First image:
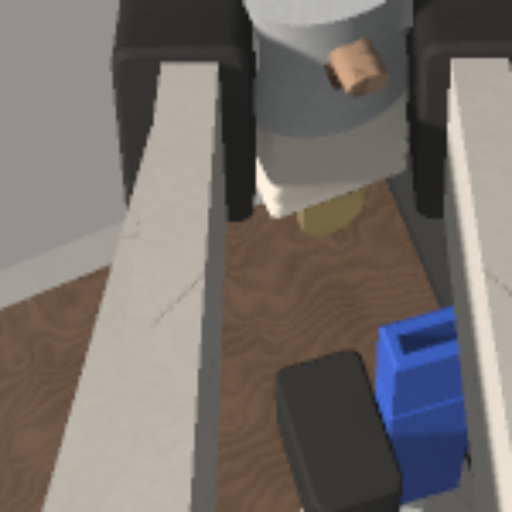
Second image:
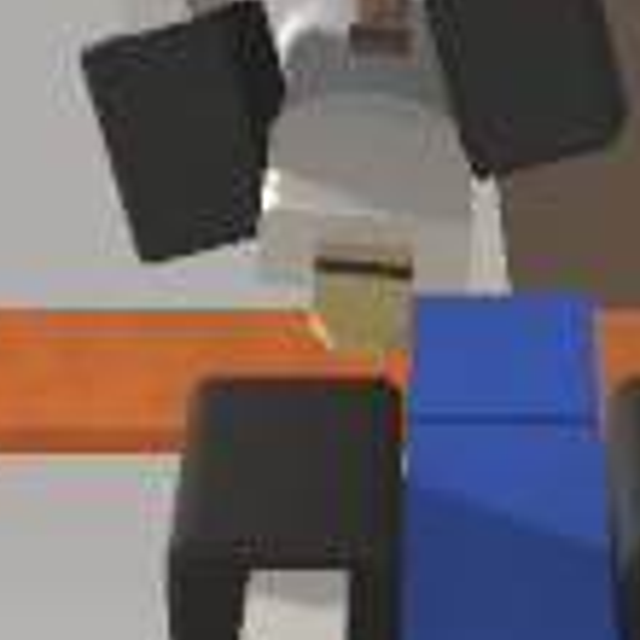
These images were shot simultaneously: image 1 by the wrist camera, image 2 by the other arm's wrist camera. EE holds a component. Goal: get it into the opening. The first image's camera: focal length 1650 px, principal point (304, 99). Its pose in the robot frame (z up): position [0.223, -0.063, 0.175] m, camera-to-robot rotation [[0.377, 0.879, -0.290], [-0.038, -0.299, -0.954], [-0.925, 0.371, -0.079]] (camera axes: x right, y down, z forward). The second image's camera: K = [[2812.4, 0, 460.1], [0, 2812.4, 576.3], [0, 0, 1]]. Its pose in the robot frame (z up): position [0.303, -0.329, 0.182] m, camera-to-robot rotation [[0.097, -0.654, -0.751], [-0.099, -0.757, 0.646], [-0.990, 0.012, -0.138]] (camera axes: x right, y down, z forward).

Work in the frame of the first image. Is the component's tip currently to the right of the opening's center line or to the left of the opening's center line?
left
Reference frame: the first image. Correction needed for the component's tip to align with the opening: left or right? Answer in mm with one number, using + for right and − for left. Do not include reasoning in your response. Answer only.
10.4
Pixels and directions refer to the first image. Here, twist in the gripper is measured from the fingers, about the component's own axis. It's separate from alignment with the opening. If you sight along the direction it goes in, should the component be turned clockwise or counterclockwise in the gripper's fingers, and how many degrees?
Clockwise, 22 degrees
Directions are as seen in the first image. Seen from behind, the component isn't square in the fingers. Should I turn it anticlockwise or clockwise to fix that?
clockwise
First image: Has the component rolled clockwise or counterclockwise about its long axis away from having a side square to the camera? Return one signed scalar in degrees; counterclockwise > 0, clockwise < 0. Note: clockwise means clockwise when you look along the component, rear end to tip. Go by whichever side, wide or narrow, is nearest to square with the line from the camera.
23
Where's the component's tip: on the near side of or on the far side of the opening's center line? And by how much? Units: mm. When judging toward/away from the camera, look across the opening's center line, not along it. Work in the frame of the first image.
4.7 mm to the far side
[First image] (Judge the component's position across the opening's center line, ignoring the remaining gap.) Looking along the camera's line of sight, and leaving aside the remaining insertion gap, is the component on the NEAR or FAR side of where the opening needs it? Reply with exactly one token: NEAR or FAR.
FAR
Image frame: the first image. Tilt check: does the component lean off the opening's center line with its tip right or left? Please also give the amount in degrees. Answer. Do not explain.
0°
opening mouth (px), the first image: (432, 334)
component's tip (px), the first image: (329, 228)
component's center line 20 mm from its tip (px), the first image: (330, 116)
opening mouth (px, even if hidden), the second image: (500, 331)
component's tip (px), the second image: (358, 349)
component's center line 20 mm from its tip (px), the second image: (368, 185)
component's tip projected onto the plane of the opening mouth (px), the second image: (352, 461)
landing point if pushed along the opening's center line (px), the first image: (329, 283)
